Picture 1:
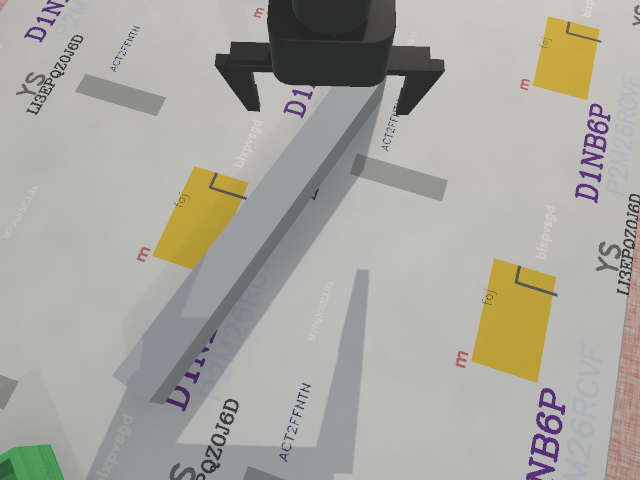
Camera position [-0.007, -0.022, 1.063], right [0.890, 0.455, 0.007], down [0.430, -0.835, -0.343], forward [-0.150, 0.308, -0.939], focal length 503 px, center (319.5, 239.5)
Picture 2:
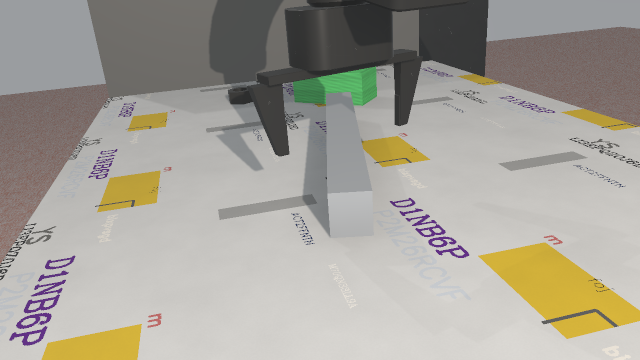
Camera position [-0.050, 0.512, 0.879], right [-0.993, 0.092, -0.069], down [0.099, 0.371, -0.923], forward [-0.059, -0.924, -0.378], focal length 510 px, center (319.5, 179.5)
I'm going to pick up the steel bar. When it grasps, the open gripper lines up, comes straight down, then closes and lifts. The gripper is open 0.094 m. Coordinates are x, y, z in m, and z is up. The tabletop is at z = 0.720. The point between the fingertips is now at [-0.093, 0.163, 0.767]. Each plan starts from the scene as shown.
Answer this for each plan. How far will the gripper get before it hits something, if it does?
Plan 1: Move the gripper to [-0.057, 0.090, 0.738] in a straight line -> About 0.051 m
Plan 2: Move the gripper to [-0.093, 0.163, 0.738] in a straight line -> All the way
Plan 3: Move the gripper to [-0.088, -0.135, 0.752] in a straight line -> About 0.252 m
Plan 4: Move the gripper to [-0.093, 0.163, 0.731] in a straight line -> All the way
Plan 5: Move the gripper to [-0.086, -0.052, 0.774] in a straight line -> All the way
